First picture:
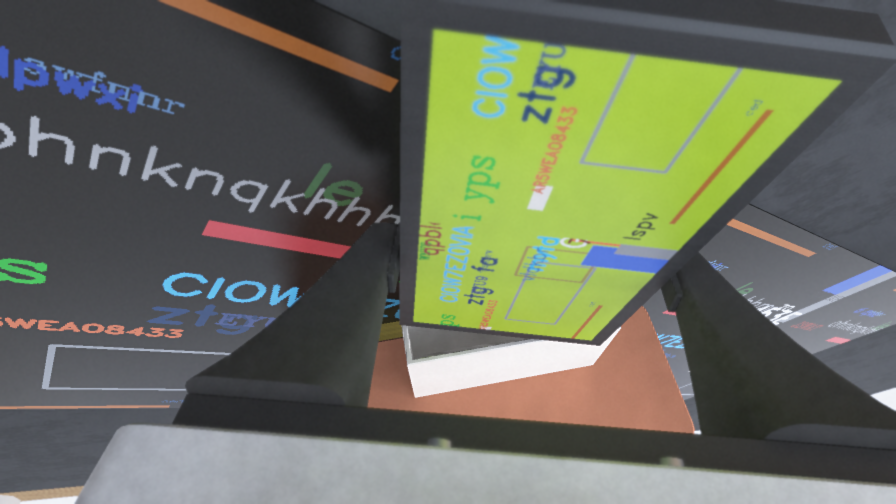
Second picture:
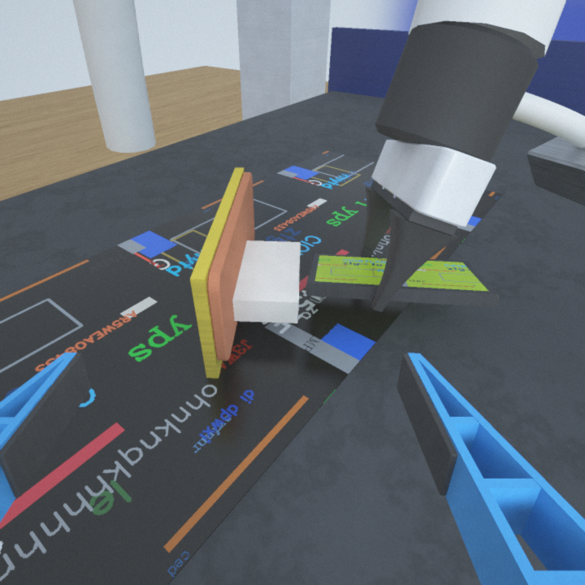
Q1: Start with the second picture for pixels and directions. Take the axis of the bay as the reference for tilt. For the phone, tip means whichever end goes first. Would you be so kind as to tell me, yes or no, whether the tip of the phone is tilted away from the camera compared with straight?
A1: Yes
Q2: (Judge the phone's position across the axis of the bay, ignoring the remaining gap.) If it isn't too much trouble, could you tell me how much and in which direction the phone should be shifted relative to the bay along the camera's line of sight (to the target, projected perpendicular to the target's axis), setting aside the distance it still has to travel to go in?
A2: 2 mm toward the camera
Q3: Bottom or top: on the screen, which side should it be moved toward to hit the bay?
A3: bottom
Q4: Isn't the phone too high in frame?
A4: Yes
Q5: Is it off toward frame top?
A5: Yes
